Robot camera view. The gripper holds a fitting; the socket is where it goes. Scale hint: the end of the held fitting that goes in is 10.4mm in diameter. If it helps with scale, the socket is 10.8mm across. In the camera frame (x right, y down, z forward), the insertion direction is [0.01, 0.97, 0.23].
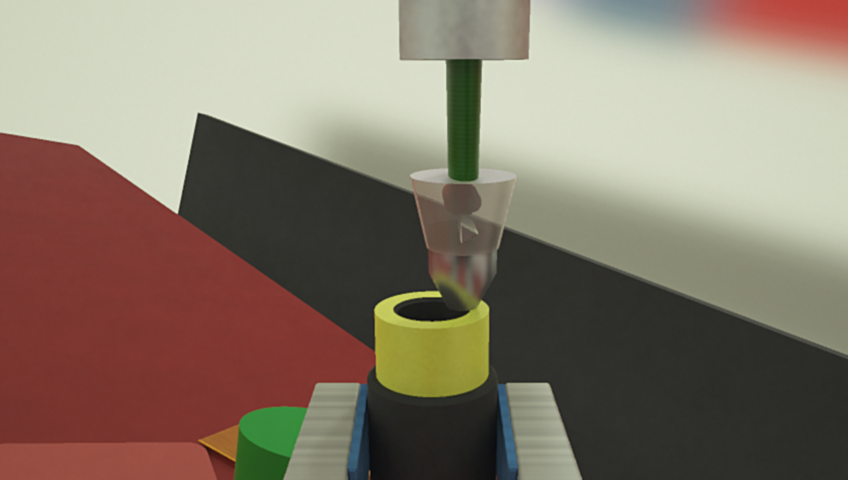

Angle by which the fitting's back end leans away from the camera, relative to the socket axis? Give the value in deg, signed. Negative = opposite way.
-1

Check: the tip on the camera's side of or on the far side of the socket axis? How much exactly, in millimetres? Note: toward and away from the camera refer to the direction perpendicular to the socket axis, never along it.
Far side, 0.8 mm

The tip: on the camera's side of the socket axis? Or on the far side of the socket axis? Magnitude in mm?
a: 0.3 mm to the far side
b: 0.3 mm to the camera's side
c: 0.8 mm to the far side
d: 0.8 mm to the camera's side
c

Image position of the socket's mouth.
[431, 308]

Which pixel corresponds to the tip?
[462, 305]

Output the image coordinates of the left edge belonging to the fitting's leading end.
[446, 305]

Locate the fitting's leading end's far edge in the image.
[461, 300]

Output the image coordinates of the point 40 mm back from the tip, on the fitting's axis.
[464, 38]

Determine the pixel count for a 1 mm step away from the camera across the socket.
2.1

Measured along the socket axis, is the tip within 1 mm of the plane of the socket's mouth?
Yes

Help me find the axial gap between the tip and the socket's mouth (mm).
0.2 mm

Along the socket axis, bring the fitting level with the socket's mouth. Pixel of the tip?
[462, 306]
